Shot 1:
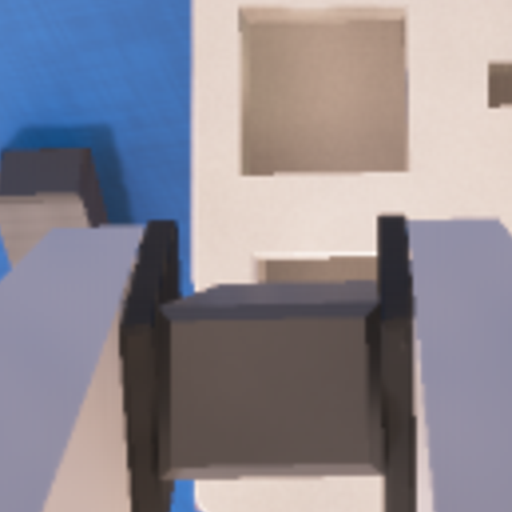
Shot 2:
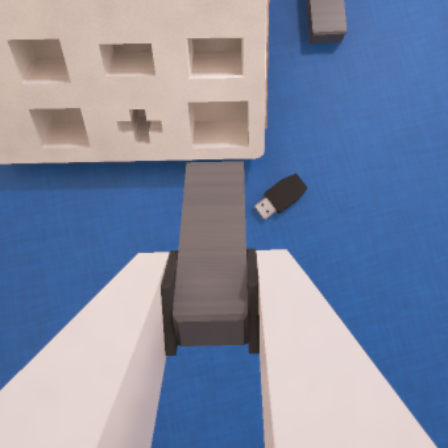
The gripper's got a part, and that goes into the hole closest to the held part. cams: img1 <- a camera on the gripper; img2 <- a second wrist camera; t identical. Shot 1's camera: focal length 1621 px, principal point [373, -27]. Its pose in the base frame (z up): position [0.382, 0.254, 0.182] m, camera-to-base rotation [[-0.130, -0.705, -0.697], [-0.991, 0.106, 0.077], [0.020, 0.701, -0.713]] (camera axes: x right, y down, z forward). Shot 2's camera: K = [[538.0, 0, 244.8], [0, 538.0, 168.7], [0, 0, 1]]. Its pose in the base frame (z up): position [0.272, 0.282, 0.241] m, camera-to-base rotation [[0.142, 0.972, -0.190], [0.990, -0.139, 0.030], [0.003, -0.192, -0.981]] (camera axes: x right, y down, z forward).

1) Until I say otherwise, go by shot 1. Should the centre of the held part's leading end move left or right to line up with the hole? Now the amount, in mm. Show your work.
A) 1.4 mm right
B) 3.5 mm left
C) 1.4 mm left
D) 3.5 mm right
Tip at [298, 342], hole at [327, 314]
Gap along the axis ≈ 62.1 mm
Pushed straight in, it lands at [317, 313]
Its miss has a component of 10.3 px left
Scale that way ≈ 7.26 px/mm
Offset = 10.3 / 7.26 = 1.4 mm
=> A

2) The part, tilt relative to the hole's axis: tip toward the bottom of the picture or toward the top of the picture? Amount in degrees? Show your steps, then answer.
Tip at [298, 342]
30 mm back along its center line: [283, 367]
If it were straight, that would be at [283, 366]
The difference has a component of 1.9 px toward the bottom of the picture
At about 12.65 px/mm, that's 1.9 / 12.65 = 0.2 mm
Its tail end leans asin(0.2 / 30) = 0° that way
=> 0 deg
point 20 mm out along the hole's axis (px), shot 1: [324, 322]
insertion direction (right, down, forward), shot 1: [0.00, 0.16, 0.99]
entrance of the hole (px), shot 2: [215, 58]
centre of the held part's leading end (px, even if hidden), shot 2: [216, 175]
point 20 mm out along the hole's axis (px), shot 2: [214, 89]
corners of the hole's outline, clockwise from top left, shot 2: [187, 40], [241, 38], [242, 76], [190, 77]
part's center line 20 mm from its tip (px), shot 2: [214, 228]
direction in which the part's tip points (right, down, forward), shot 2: [-0.02, -0.67, 0.74]
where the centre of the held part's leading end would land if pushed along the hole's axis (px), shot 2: [219, 59]

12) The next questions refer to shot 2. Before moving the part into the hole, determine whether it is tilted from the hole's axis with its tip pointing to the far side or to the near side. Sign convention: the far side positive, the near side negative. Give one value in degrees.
0

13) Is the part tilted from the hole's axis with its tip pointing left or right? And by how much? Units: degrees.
0 deg
